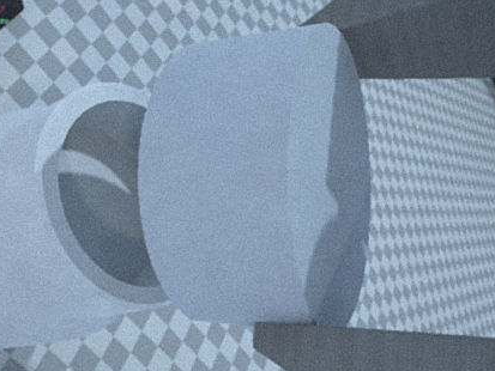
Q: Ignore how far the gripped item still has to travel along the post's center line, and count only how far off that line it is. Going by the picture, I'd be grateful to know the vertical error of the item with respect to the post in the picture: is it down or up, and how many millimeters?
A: Down, 3.0 mm
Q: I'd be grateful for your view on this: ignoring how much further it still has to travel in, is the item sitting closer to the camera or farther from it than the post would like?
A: farther
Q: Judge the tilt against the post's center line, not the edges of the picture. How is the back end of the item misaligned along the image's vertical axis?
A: Tilted down
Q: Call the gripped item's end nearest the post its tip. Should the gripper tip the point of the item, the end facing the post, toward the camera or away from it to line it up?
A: Away from it
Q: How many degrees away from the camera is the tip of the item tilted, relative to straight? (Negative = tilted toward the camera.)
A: -11°
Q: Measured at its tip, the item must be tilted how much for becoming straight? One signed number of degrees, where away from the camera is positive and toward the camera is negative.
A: +11°
